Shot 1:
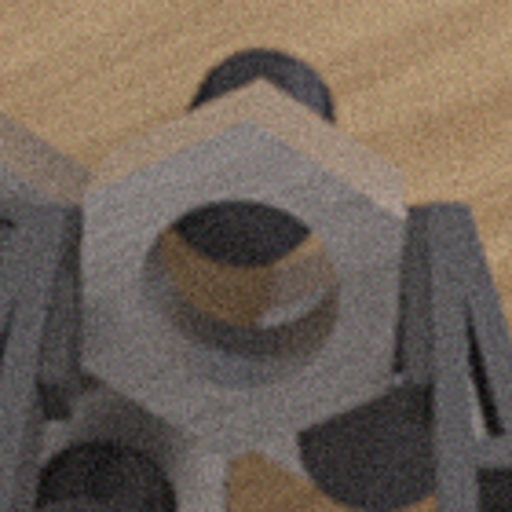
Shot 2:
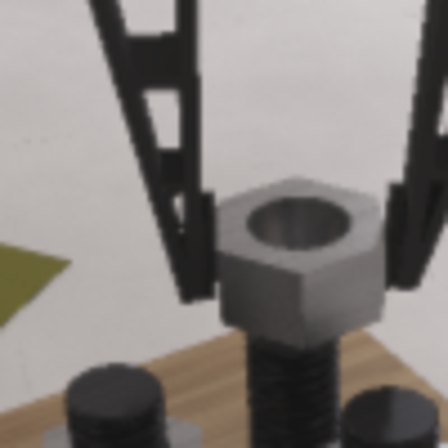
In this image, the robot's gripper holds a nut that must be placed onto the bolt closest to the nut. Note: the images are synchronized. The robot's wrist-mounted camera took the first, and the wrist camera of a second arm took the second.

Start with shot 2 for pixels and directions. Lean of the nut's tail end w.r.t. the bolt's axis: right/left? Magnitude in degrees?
0°
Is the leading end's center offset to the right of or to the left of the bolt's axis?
Right
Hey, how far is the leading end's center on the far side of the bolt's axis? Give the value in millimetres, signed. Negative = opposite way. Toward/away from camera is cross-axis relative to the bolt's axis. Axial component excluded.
-2.4
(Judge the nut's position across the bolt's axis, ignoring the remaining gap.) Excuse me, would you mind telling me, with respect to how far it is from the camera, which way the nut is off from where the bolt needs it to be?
Too near the camera
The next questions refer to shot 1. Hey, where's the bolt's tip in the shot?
[242, 190]
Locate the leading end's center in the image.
[251, 240]
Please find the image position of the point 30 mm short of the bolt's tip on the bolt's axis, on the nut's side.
[209, 311]
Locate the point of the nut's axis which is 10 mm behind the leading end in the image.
[242, 280]
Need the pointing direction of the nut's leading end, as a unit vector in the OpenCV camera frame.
[0.01, -0.32, 0.95]
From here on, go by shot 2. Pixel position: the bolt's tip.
[291, 326]
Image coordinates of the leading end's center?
[301, 298]
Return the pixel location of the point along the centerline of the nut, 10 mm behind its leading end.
[299, 243]
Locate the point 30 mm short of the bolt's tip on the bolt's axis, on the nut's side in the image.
[287, 157]
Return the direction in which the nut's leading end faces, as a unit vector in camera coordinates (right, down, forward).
[0.00, 0.72, 0.69]
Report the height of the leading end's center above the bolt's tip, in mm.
6.7 mm
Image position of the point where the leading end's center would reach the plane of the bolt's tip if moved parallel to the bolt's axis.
[301, 334]
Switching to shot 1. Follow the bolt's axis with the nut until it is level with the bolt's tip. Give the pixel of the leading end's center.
[257, 216]
